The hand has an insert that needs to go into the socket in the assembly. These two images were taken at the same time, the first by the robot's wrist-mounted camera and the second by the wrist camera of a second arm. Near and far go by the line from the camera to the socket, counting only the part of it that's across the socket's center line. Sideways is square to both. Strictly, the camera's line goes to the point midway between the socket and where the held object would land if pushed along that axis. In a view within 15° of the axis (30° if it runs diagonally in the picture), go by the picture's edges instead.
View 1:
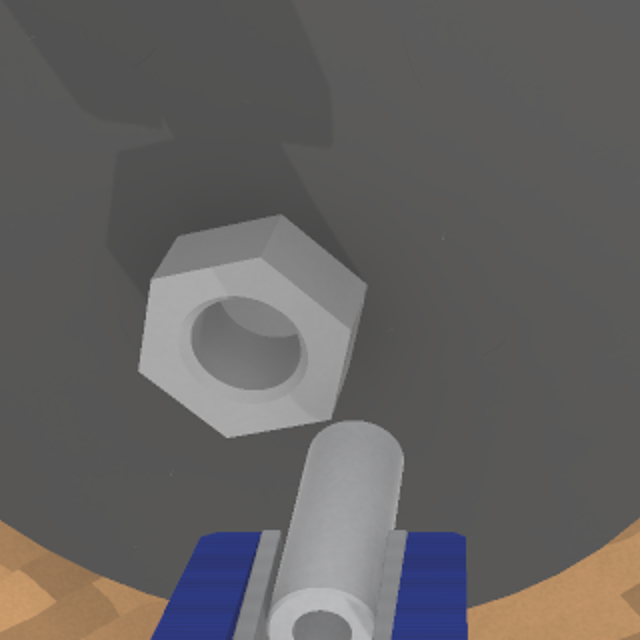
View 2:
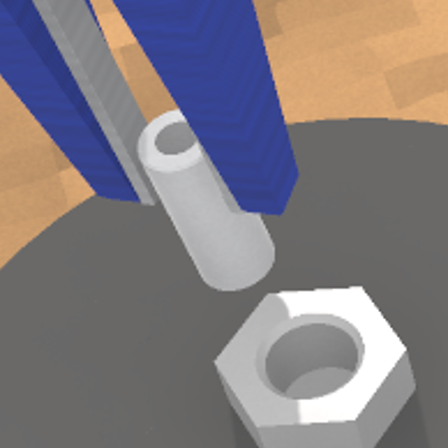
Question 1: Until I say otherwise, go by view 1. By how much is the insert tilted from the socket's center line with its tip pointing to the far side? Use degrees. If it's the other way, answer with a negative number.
+3.5
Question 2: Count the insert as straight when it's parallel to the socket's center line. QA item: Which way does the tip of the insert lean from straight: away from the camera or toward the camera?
The tip leans 3.5° away from the camera.
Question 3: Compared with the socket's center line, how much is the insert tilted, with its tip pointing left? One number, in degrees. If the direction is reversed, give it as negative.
+3.6
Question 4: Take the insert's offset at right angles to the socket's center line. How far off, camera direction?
5.3 mm too far from the camera.
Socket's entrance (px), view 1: (243, 351)
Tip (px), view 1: (356, 459)
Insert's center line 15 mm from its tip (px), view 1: (337, 552)
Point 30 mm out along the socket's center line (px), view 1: (154, 541)
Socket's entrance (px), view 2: (310, 355)
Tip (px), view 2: (237, 259)
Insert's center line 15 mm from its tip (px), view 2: (203, 191)
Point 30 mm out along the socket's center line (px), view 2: (264, 215)
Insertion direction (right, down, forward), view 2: [0.04, 0.57, 0.82]
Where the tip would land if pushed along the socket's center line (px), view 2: (244, 281)
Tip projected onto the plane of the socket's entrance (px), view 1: (364, 431)
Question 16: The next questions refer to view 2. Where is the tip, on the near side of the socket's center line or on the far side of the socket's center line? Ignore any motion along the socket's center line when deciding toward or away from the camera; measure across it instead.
Far side
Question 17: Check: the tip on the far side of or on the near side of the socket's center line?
Far side
